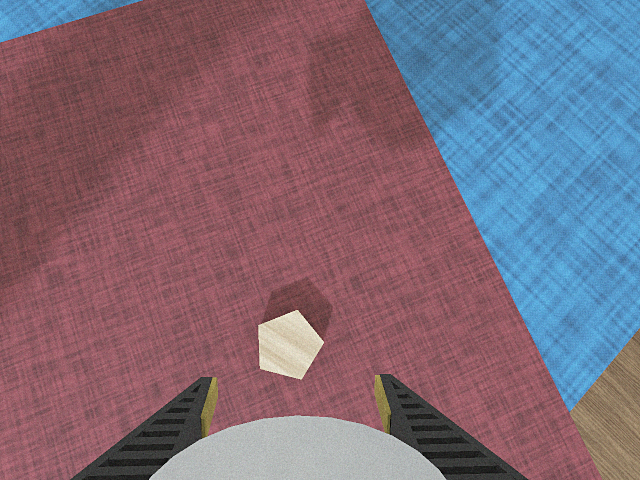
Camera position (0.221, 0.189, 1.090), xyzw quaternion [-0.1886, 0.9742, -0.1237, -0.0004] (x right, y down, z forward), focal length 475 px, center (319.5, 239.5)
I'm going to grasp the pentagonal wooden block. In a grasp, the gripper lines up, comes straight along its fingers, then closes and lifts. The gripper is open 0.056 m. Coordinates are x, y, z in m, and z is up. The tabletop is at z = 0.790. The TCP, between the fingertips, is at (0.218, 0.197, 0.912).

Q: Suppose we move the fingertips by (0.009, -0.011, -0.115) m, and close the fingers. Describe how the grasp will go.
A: It's held firmly, and lifts cleanly.

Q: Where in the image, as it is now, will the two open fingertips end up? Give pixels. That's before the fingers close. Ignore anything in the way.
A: (243, 352) and (336, 350)

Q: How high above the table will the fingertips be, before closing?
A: 0.007 m

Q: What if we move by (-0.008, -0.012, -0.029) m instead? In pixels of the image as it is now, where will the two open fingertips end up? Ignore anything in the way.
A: (258, 363) and (391, 361)

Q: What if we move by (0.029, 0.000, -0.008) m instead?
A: (149, 355) and (299, 353)

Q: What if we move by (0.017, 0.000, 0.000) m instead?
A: (173, 368) and (330, 365)

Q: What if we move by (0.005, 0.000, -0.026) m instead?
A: (217, 378) and (353, 376)

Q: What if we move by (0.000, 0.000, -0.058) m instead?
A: (237, 379) and (355, 377)

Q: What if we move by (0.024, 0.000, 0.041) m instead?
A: (113, 361) and (317, 359)

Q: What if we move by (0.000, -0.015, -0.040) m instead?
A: (246, 349) and (371, 347)

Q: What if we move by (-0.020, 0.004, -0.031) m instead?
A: (270, 410) and (404, 408)
